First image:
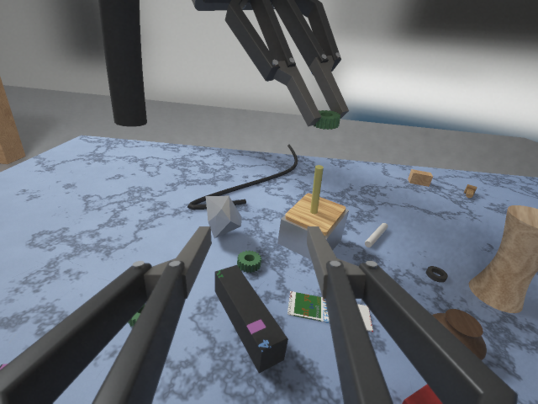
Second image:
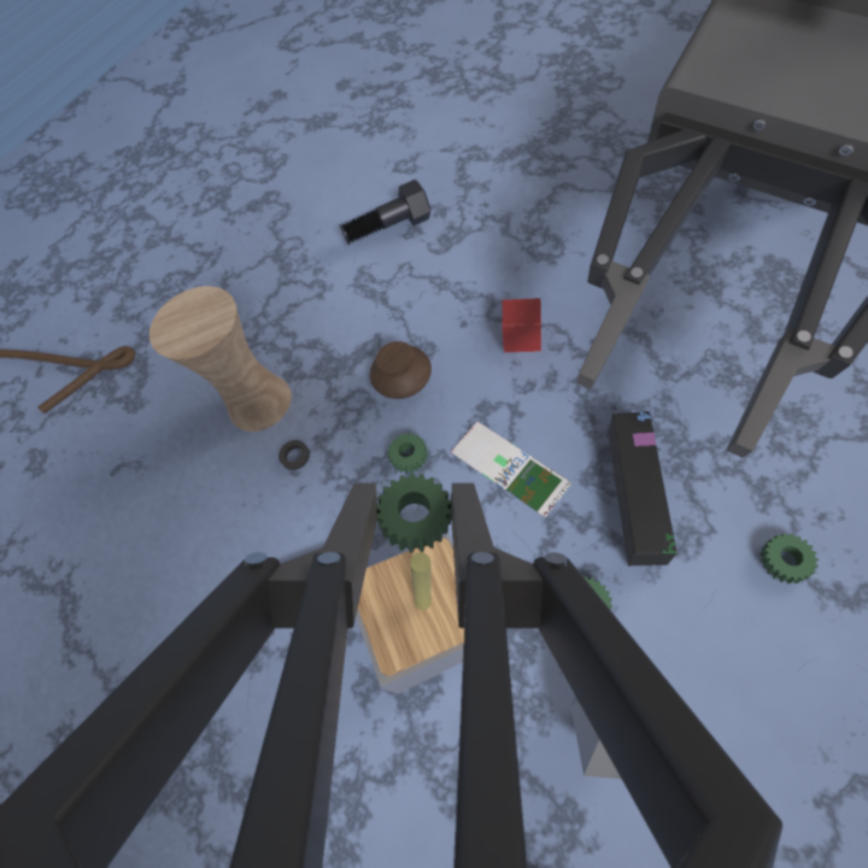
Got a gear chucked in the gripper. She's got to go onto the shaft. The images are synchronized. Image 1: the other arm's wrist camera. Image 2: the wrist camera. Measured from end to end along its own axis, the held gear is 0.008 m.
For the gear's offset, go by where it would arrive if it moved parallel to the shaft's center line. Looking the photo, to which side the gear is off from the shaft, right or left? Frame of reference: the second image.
Left
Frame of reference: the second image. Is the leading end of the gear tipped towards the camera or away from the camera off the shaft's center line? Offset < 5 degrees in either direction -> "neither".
neither
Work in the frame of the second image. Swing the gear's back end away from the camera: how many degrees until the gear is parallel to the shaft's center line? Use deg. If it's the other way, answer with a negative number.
0
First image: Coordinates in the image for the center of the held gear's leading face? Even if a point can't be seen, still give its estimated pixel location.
(325, 124)
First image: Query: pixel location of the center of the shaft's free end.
(319, 167)
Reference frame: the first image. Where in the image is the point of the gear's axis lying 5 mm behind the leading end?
(326, 118)
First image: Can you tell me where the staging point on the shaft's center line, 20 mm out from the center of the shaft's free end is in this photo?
(321, 146)
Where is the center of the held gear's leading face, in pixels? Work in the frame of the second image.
(414, 518)
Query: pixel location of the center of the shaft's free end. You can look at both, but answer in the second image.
(420, 562)
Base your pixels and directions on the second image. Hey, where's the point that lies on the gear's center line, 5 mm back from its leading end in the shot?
(414, 511)
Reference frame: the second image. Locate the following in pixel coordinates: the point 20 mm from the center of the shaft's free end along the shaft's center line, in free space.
(419, 541)
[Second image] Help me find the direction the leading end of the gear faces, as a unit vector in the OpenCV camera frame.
[0.01, 0.53, 0.85]
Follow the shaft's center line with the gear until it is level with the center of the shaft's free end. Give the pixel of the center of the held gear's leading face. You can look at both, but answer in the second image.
(417, 562)
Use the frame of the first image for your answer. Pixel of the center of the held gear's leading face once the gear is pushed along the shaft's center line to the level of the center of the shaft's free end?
(320, 166)
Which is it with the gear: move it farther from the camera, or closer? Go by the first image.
Move it closer to the camera, 1 mm.
